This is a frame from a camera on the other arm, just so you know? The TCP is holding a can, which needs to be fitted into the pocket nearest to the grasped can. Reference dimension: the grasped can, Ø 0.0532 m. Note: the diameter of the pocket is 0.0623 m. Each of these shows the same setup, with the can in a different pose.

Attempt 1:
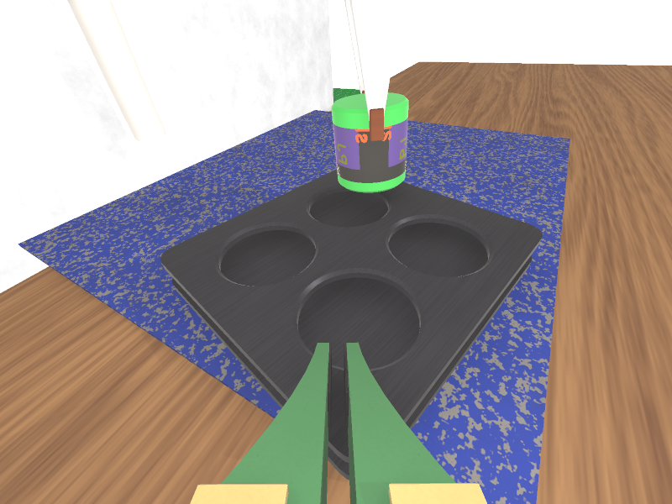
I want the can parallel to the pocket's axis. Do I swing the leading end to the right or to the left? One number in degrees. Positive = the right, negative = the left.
-2
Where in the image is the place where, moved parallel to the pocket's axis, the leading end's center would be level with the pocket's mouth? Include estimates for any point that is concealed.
(370, 191)
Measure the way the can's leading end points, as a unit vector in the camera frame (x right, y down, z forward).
[0.09, 0.79, 0.61]

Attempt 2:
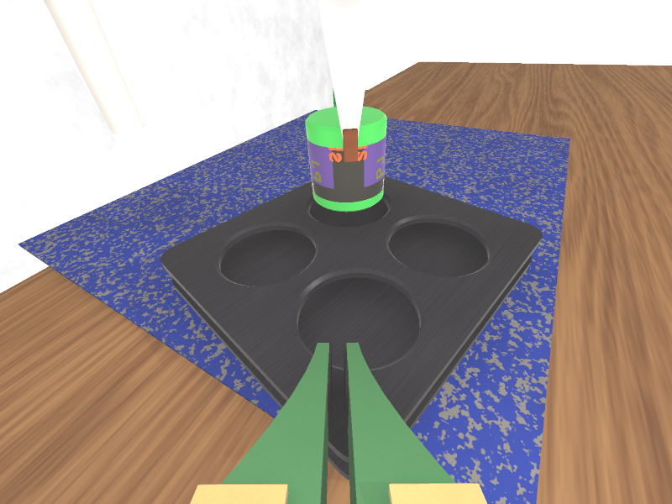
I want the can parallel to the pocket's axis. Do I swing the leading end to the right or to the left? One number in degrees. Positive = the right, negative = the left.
0
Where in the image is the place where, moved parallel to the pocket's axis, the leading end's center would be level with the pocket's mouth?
(348, 203)
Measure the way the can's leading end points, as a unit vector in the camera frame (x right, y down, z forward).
[0.05, 0.78, 0.63]

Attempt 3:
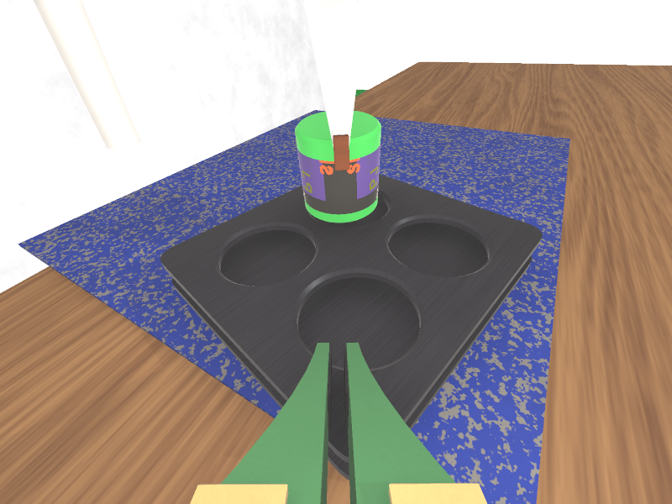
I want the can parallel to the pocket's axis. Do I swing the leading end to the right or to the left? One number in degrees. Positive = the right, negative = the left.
0
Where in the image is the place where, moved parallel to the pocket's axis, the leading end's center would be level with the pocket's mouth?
(341, 210)
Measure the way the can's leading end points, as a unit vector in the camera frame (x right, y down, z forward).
[0.05, 0.73, 0.68]

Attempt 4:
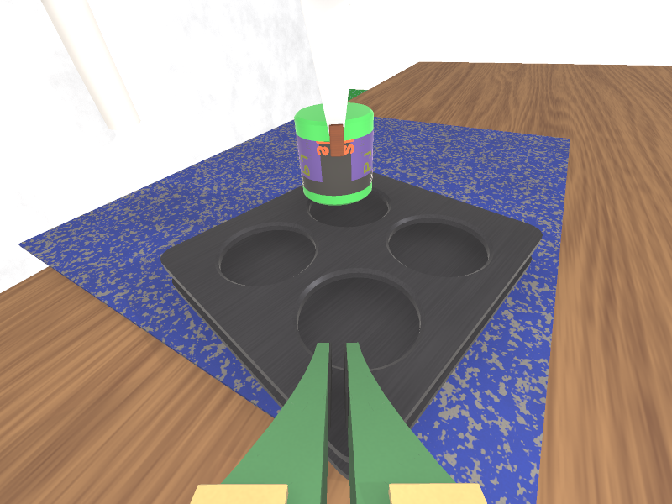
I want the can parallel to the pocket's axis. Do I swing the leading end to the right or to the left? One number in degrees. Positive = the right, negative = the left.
0
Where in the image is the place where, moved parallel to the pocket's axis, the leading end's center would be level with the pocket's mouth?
(338, 199)
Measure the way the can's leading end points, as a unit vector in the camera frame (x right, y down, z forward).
[0.05, 0.79, 0.62]

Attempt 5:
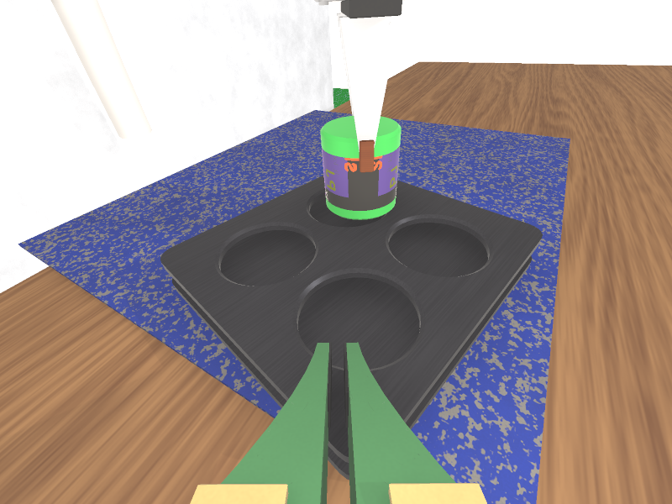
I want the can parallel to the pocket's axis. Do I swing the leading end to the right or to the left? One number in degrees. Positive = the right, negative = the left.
0
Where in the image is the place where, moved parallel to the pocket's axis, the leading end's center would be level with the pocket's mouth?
(360, 203)
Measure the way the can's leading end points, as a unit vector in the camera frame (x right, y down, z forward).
[0.05, 0.78, 0.63]

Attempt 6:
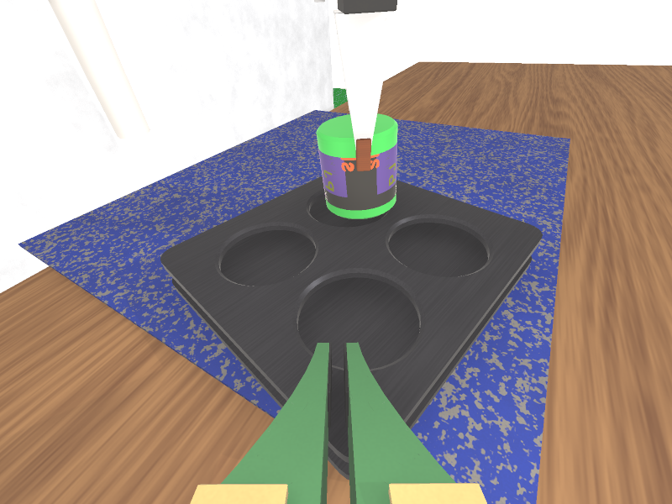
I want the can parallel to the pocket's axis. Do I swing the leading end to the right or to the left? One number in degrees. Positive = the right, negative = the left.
-3
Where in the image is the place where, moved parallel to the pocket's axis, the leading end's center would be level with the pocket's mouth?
(360, 204)
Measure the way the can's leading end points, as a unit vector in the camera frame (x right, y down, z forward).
[0.10, 0.77, 0.63]

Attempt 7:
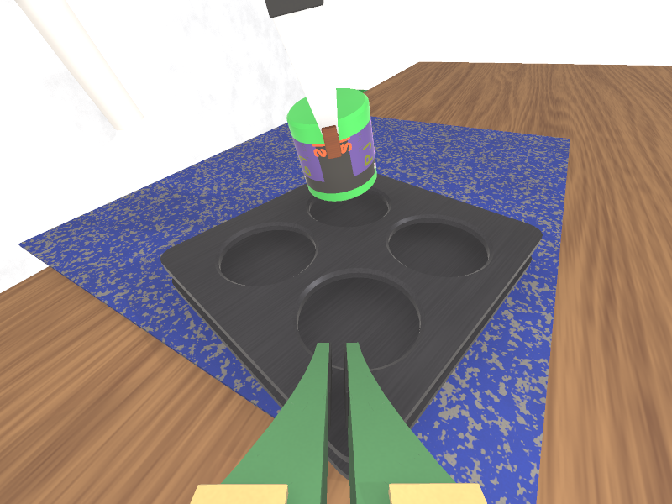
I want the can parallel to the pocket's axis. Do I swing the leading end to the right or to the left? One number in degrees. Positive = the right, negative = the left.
-8
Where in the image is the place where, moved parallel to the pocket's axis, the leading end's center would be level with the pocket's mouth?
(343, 198)
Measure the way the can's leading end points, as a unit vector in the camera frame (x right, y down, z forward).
[0.19, 0.65, 0.73]

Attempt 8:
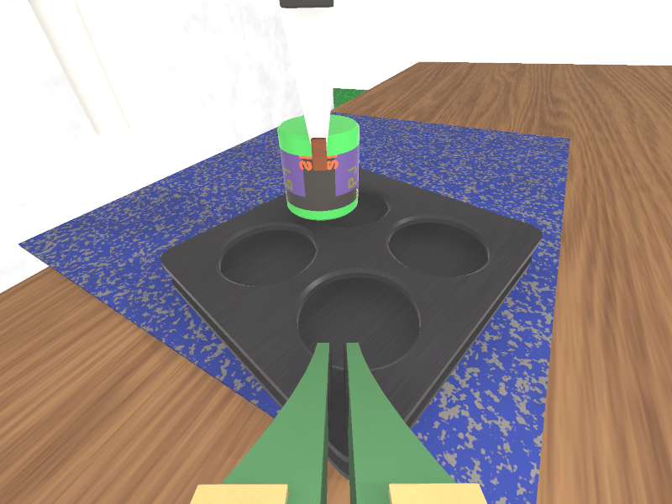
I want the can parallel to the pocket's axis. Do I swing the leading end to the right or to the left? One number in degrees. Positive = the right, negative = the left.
2
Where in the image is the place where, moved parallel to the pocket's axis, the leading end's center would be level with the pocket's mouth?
(323, 207)
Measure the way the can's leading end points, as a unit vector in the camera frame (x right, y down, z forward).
[0.02, 0.79, 0.62]
